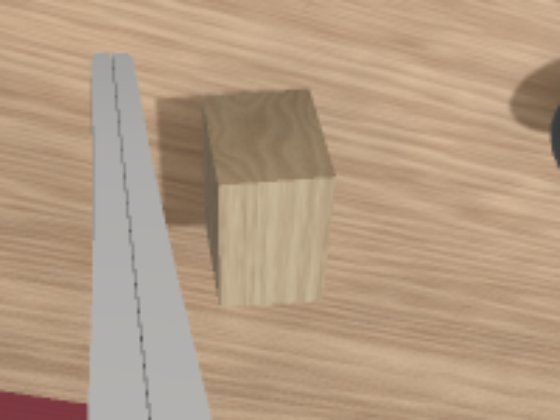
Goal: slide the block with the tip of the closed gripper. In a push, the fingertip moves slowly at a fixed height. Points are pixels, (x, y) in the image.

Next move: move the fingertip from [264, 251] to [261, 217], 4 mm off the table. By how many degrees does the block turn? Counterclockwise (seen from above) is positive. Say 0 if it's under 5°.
0
